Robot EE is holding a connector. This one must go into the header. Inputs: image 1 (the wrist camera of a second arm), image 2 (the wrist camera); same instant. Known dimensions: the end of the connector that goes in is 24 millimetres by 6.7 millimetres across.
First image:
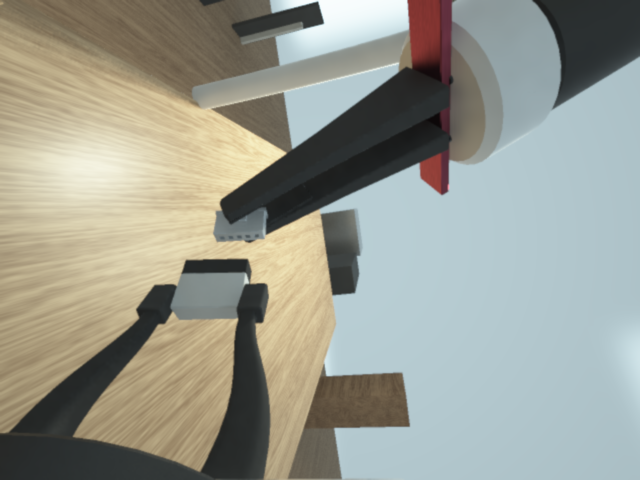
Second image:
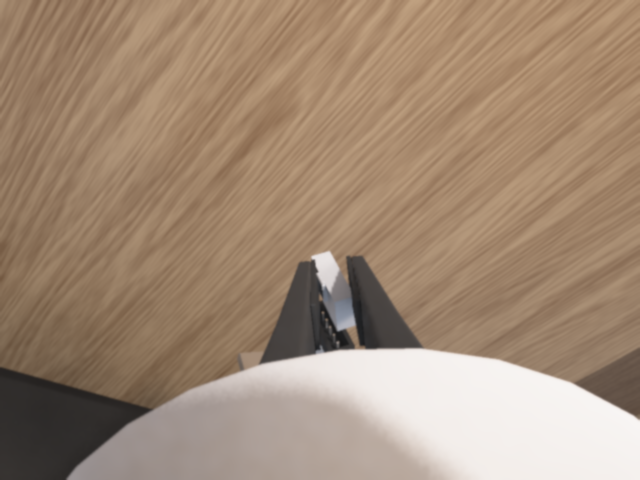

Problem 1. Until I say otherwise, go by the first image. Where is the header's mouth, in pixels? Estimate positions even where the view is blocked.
[219, 266]
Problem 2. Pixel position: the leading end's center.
[239, 236]
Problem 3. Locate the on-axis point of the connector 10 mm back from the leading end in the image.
[241, 221]
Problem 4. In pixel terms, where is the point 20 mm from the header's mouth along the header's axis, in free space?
[227, 233]
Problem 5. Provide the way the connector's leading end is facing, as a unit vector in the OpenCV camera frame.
[0.06, 0.78, -0.62]
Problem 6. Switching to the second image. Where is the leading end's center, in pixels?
[335, 305]
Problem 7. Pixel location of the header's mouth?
[330, 324]
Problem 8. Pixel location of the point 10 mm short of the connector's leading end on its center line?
[333, 286]
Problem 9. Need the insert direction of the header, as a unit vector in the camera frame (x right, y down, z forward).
[0.04, 0.77, 0.63]
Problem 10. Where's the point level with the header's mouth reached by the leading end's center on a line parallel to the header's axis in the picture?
[335, 336]
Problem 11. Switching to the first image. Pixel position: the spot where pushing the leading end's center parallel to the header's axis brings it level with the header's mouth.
[233, 265]
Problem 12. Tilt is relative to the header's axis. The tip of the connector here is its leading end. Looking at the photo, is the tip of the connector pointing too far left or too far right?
It's pointing too far right.
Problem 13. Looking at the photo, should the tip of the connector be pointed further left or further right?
It should be pointed further left.
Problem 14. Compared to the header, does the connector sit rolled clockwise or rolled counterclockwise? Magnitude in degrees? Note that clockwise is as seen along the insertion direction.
clockwise, 1°
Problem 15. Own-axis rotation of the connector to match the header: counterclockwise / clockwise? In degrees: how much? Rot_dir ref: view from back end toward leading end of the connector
counterclockwise, 1°
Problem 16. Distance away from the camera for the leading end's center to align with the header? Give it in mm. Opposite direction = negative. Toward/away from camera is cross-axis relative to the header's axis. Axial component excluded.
2
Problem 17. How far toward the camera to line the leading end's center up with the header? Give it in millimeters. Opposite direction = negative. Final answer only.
-2
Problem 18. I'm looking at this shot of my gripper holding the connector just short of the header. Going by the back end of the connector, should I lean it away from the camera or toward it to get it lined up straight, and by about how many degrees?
Away from the camera, 2°
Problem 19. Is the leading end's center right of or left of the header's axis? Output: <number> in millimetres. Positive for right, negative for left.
6
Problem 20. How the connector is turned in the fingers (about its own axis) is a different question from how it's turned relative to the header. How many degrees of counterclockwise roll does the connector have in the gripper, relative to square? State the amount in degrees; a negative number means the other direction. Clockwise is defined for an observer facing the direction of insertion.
15
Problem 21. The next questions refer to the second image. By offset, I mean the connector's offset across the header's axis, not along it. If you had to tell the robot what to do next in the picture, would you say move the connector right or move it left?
I'd say move it left.
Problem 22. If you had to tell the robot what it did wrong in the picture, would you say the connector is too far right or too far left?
I'd say it's too far right.
